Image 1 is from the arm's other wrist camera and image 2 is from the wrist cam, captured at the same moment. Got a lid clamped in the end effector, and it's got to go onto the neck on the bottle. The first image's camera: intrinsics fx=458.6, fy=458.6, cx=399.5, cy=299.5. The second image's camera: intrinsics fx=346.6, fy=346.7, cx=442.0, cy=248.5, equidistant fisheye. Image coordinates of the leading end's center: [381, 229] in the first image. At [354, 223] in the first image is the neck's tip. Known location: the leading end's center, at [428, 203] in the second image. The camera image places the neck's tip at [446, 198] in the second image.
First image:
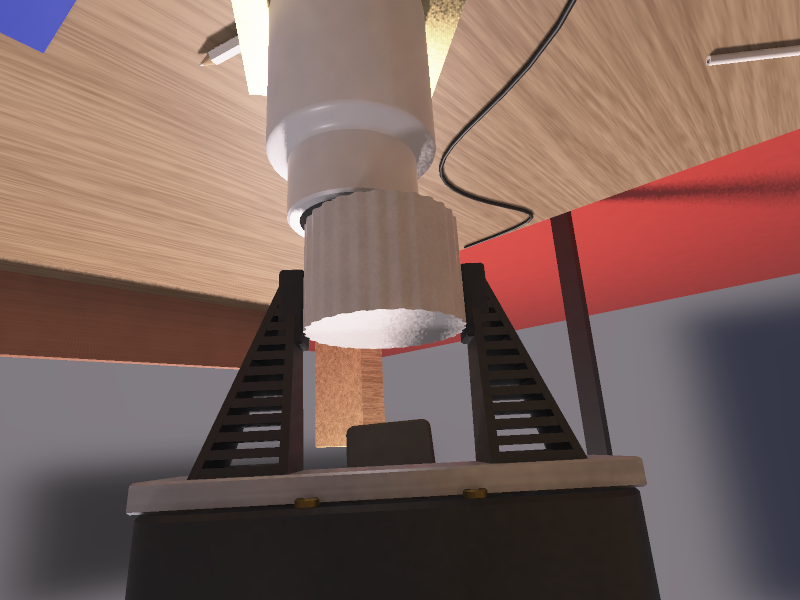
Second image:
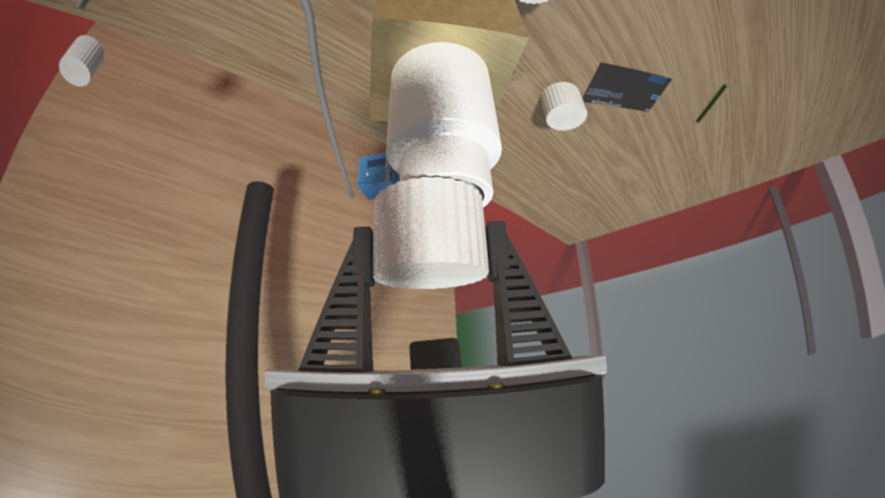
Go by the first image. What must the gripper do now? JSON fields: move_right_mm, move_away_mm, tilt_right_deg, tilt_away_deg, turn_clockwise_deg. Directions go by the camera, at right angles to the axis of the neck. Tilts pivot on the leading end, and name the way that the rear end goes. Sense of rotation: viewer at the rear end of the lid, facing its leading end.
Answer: {"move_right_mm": -6.9, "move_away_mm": -0.1, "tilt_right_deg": 1, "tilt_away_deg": 2, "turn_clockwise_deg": 0}
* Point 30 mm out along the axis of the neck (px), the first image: [358, 334]
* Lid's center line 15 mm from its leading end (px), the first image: [383, 282]
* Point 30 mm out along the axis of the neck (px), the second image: [450, 276]
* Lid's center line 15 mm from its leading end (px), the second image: [429, 242]
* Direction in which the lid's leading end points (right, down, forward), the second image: [-0.05, -0.95, 0.30]
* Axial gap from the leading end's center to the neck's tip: 2 mm
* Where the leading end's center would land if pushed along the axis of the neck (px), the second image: [428, 198]
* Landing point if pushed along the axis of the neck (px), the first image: [380, 222]

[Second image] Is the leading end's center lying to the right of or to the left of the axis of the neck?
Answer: Left

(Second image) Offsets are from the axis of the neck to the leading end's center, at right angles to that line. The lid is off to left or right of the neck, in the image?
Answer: Left
